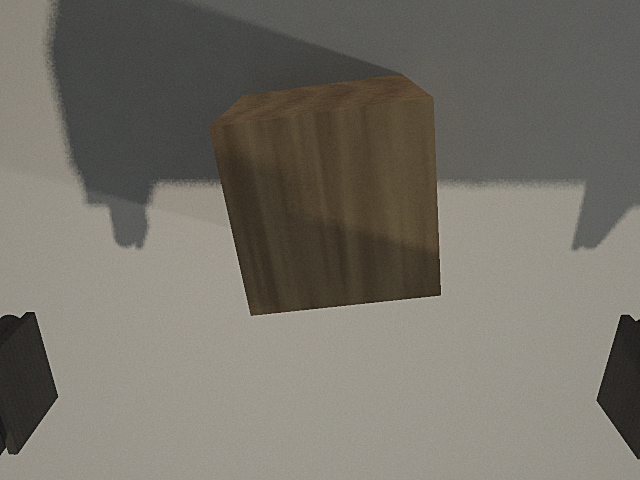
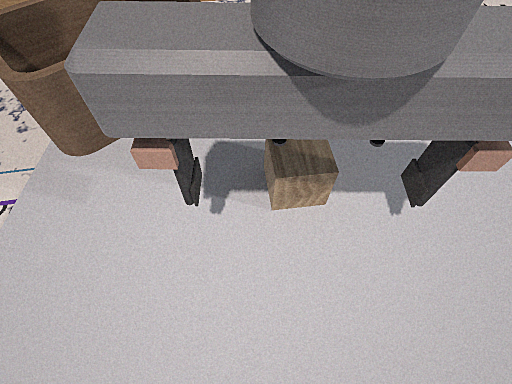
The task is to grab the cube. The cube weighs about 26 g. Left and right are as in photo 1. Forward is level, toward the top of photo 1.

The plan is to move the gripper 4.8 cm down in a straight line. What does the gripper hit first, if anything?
The table
